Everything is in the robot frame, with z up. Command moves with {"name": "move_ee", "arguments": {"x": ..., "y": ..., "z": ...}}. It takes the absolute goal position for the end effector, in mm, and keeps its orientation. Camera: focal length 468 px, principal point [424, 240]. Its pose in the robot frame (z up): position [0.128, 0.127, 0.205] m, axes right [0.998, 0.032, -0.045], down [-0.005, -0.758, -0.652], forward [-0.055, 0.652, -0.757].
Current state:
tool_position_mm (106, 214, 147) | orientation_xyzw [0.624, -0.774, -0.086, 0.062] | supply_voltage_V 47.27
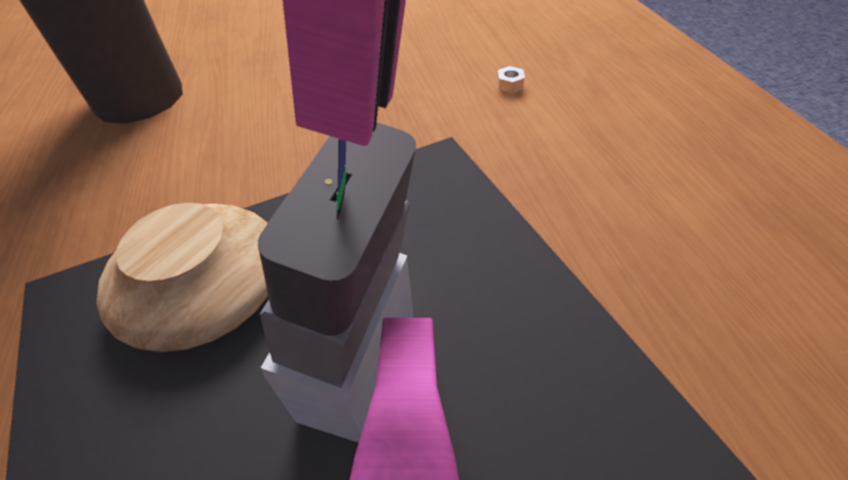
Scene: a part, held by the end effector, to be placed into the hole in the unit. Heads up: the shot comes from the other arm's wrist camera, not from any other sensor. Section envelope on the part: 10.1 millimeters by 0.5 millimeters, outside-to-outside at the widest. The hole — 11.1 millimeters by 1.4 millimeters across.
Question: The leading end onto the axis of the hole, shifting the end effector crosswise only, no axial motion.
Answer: {"name": "move_ee", "arguments": {"x": 105, "y": 221, "z": 148}}
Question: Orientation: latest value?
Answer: [0.624, -0.774, -0.086, 0.062]
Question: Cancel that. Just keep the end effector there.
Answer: {"name": "move_ee", "arguments": {"x": 106, "y": 214, "z": 147}}
